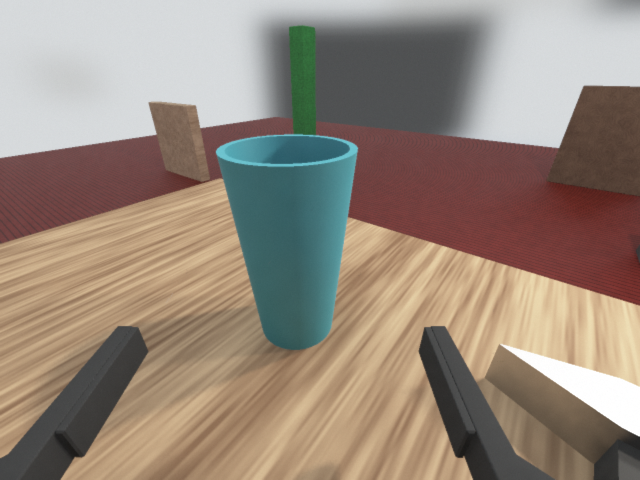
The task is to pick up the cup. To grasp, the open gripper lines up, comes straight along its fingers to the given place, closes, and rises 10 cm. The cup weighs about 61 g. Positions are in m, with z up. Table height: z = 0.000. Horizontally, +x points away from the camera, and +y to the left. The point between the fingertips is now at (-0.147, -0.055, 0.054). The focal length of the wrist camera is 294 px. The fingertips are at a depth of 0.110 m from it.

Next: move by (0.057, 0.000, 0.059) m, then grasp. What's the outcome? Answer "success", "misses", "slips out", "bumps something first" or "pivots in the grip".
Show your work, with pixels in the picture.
Open fingertips: (171, 143) and (405, 143)
Their height above the table: 0.113 m
Way in: clear.
The fingers overlap it by 0.026 m from their tips.
Width at the pads: 0.061 m
Once gripped, the pads press on it about 10° from head-on.
Weight: about 61 g
Center of mass: (293, 250)
The pads can hold that.
Answer: success

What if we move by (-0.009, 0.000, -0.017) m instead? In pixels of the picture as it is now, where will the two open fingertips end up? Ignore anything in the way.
(144, 390) and (420, 390)

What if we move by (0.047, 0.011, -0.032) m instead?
(185, 313) and (367, 313)

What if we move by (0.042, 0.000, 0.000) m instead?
(188, 272) and (395, 272)
